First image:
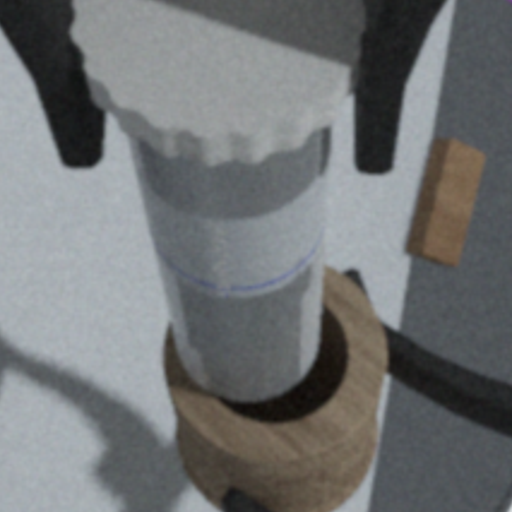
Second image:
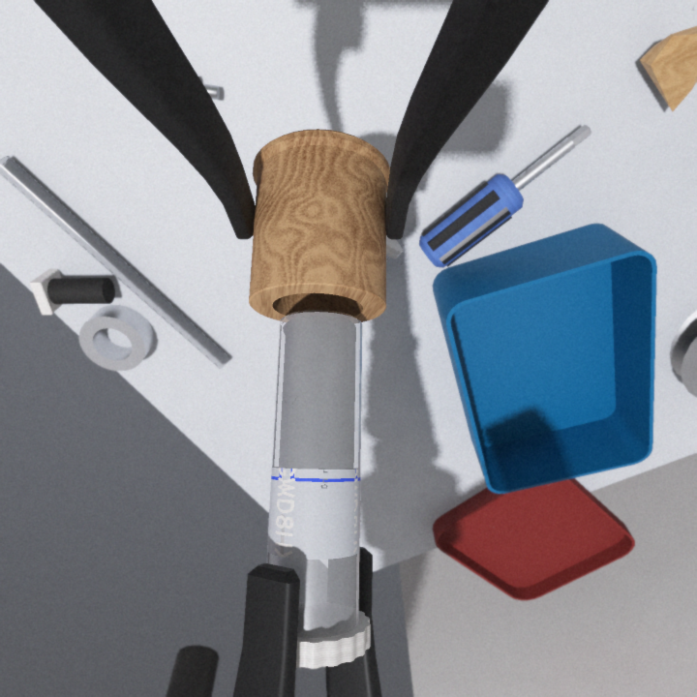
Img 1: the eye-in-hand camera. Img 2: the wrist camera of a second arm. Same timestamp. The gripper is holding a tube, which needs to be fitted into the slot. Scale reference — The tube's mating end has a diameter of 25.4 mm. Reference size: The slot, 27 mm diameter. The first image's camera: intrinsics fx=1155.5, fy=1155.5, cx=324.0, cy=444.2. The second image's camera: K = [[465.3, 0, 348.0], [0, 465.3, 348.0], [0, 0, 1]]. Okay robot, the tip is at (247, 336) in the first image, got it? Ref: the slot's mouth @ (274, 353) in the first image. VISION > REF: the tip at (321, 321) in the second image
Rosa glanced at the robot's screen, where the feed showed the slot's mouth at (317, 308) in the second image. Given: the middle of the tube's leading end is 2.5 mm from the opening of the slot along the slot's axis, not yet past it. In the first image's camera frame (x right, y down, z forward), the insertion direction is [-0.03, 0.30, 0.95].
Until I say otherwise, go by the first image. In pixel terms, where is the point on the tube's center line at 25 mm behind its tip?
(242, 274)
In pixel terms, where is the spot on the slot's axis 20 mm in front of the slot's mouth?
(273, 307)
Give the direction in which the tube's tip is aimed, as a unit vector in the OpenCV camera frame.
[-0.03, 0.30, 0.95]
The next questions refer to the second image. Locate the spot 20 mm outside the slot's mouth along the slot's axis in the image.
(315, 374)
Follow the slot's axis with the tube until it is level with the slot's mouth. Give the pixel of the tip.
(321, 313)
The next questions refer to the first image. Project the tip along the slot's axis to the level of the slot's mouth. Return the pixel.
(248, 342)
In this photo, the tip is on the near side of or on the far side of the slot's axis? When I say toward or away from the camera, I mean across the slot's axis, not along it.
far side
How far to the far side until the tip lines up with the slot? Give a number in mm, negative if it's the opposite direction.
-2.5
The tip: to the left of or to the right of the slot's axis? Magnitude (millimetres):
4.7 mm left
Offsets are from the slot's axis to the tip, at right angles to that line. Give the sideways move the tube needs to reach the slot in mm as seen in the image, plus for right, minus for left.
+4.7 mm
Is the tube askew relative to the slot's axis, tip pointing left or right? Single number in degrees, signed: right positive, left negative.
0
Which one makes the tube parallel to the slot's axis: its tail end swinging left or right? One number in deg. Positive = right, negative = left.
0
